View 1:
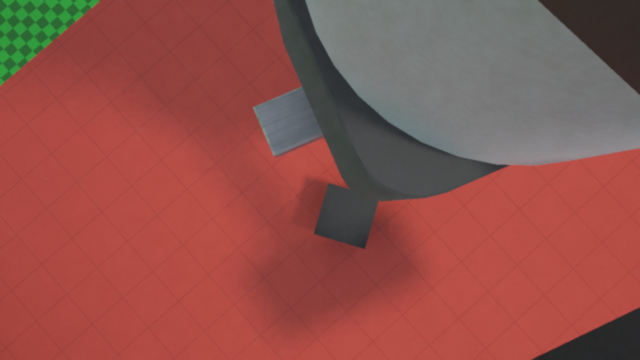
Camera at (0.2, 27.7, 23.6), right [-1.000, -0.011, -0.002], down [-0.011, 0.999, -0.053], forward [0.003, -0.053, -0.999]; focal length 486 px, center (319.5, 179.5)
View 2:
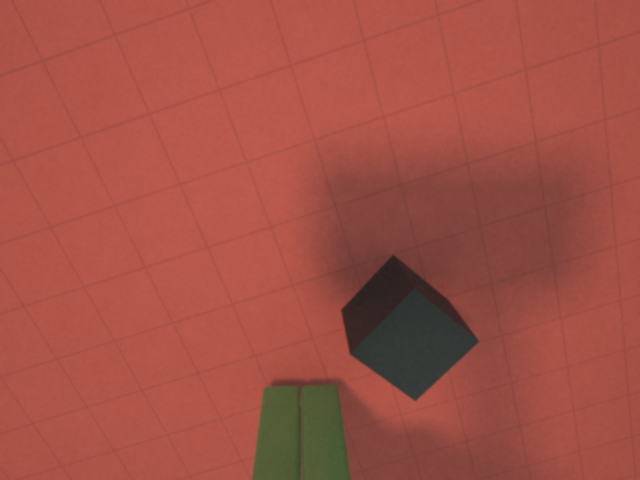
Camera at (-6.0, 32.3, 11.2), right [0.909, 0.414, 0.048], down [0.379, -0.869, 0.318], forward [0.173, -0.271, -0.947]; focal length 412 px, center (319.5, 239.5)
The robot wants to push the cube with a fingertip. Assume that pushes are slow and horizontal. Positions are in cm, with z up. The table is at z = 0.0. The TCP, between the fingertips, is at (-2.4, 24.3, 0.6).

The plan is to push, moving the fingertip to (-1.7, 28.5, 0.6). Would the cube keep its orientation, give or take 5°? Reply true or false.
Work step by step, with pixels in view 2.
The push goes from (301, 400) to (383, 296).
In view 2, it goes mostly up.
The center of mass is at (403, 324). Projected to the push's height, it's at (399, 314).
The push's line passes left of the center of mass.
Pushing up, left of the center of mass, turns it clockwise.
Answer: false
